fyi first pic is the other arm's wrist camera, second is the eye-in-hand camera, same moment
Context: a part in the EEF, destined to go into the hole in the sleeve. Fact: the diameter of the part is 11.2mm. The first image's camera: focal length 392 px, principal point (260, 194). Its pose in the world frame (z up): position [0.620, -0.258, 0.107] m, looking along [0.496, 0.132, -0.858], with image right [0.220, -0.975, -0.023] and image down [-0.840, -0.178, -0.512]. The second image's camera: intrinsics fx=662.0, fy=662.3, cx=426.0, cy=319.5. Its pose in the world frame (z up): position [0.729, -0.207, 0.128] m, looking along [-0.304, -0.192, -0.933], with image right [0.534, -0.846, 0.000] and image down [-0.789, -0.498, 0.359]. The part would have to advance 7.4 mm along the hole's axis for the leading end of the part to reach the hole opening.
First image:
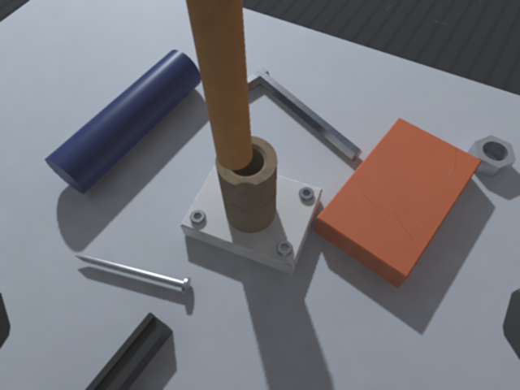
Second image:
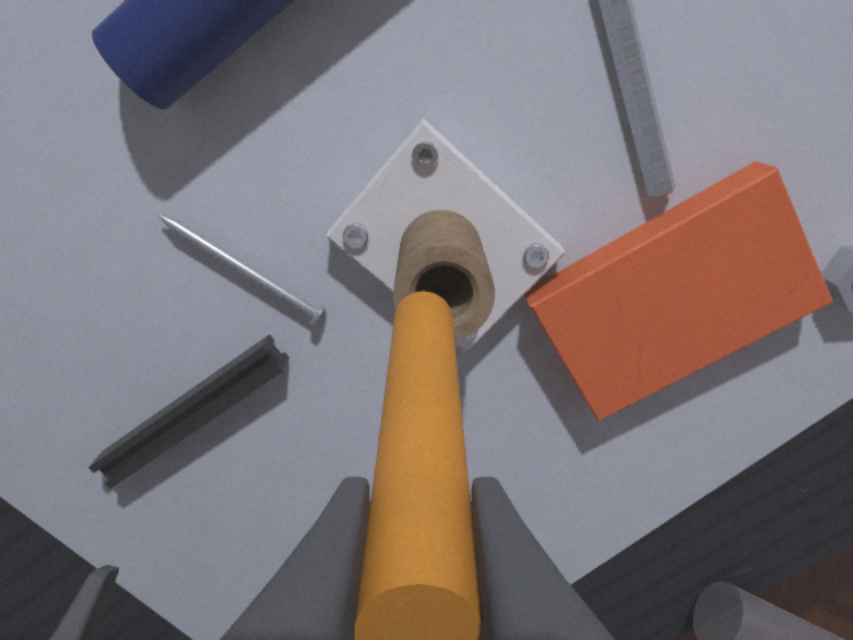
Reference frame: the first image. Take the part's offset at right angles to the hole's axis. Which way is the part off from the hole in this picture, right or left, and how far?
Left, 3.6 mm
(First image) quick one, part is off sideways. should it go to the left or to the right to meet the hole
to the right
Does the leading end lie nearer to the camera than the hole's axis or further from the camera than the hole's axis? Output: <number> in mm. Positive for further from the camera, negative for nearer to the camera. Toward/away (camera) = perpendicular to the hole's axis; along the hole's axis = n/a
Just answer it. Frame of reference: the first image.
-3.2
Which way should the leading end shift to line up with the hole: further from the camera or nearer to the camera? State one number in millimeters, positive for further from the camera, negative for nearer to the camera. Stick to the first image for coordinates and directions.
3.2
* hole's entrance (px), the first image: (246, 159)
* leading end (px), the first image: (234, 155)
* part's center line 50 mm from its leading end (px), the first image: (215, 7)
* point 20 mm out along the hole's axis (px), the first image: (242, 119)
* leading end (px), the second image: (423, 319)
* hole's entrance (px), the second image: (444, 295)
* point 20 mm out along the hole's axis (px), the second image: (446, 332)
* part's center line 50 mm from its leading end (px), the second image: (421, 463)
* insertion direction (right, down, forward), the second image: [0.00, -0.36, 0.93]
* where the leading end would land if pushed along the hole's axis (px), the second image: (423, 306)
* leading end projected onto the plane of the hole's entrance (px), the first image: (236, 168)
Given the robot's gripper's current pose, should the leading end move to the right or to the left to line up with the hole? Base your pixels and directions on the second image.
right
